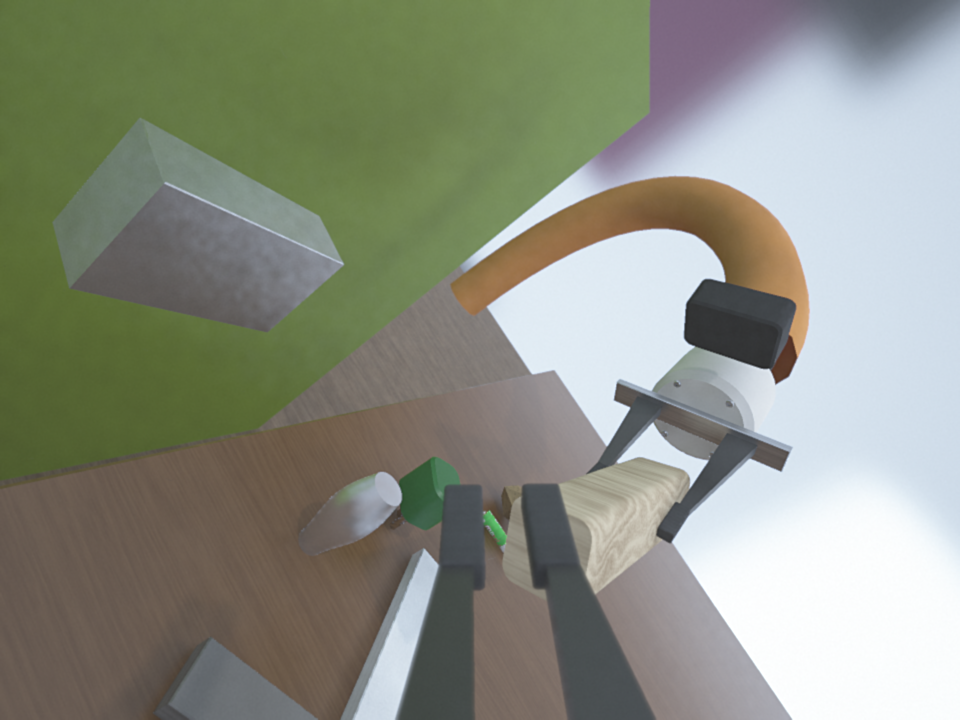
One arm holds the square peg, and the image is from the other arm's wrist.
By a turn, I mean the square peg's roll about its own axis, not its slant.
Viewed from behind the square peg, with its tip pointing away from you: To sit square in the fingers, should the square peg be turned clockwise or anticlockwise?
anticlockwise
